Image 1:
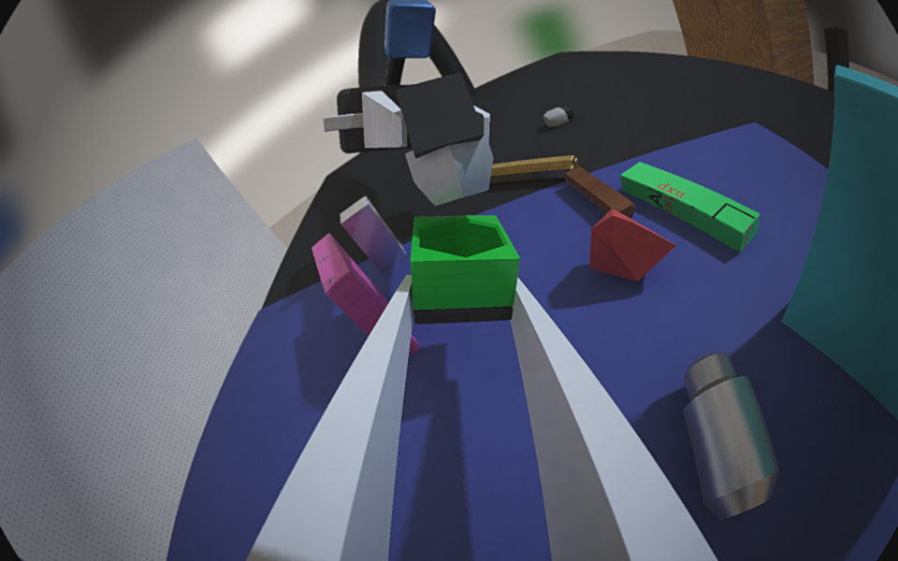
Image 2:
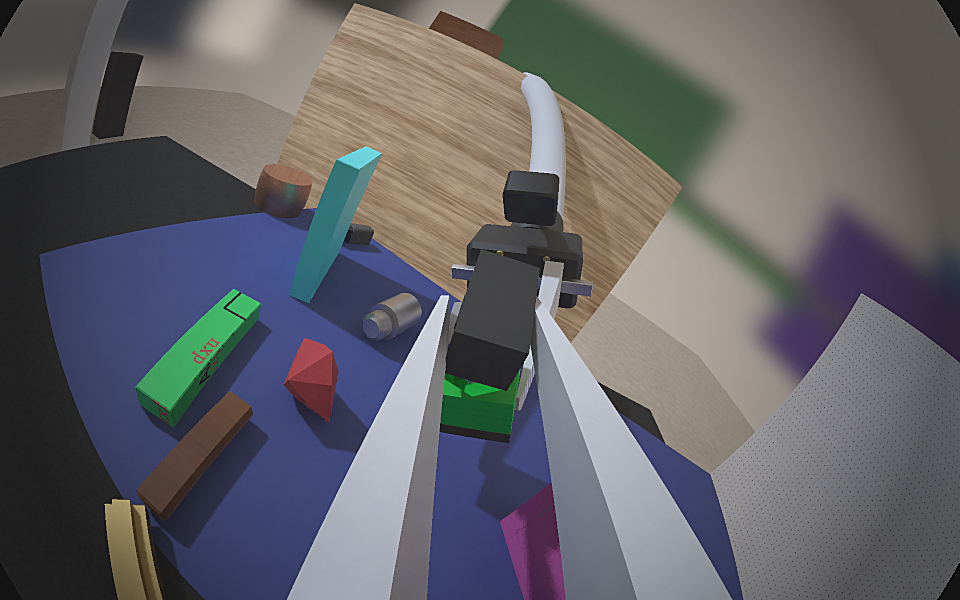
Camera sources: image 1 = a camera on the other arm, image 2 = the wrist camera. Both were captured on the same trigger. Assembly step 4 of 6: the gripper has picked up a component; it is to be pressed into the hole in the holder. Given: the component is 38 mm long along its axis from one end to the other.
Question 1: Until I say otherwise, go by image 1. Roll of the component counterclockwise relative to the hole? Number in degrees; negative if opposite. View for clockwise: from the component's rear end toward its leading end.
2
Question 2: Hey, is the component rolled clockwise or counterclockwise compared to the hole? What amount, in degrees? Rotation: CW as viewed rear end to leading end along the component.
counterclockwise, 2°
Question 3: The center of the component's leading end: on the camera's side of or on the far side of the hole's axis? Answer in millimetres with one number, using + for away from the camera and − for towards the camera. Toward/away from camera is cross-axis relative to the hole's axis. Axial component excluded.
7.6
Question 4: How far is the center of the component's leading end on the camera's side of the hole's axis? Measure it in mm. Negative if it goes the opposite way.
-7.6
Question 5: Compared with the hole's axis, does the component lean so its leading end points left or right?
right
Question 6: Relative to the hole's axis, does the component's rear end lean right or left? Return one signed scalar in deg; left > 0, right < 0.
18
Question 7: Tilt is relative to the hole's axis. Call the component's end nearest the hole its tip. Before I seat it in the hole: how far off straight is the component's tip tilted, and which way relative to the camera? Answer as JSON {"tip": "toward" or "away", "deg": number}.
{"tip": "toward", "deg": 18}
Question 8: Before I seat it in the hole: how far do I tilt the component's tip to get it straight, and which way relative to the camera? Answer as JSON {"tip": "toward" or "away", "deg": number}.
{"tip": "away", "deg": 18}
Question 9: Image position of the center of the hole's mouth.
(460, 234)
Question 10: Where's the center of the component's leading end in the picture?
(460, 198)
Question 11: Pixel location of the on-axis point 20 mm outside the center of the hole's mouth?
(461, 177)
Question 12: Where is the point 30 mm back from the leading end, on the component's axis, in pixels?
(435, 119)
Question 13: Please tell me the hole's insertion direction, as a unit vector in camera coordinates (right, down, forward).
[0.00, 0.85, 0.53]
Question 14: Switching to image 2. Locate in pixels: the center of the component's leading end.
(474, 359)
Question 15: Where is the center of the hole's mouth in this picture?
(480, 368)
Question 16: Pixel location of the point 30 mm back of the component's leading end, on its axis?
(495, 312)
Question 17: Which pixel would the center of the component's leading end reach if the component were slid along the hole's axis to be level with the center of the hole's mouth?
(474, 380)
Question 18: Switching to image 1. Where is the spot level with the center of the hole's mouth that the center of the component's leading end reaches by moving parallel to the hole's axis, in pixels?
(460, 226)
